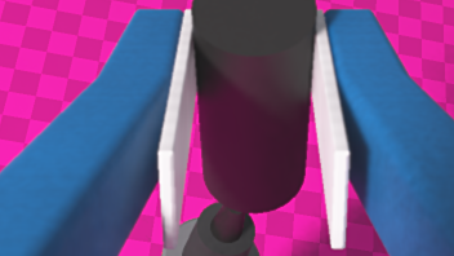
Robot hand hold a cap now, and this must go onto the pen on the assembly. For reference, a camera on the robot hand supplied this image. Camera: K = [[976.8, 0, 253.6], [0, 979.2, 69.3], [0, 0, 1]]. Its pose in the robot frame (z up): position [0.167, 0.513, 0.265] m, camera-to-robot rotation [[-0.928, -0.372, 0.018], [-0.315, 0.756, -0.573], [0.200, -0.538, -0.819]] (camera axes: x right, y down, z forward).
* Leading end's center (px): [254, 170]
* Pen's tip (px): [236, 204]
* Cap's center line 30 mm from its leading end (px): [254, 37]
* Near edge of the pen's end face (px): [232, 212]
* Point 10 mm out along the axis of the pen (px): [250, 173]
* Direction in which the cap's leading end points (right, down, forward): [0.00, 0.64, 0.77]
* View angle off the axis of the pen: 32°
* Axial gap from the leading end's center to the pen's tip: 14.5 mm
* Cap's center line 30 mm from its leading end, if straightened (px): [307, 47]
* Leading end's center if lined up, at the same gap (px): [256, 157]
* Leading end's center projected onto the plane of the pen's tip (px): [234, 216]

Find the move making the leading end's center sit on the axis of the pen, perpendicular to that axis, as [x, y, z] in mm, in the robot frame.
[0.3, -2.3, -0.2]

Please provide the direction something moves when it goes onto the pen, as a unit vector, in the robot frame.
[0.00, 0.08, -1.00]

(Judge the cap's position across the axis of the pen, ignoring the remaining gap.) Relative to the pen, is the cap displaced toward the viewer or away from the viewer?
Toward the viewer

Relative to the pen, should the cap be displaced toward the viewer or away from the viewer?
Away from the viewer

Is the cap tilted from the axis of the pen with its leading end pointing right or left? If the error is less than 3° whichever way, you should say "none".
Right

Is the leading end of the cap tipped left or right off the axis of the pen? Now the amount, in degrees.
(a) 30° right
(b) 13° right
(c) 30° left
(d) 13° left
b

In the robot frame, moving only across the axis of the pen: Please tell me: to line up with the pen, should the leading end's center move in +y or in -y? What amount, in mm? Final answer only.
-y, 2.3 mm
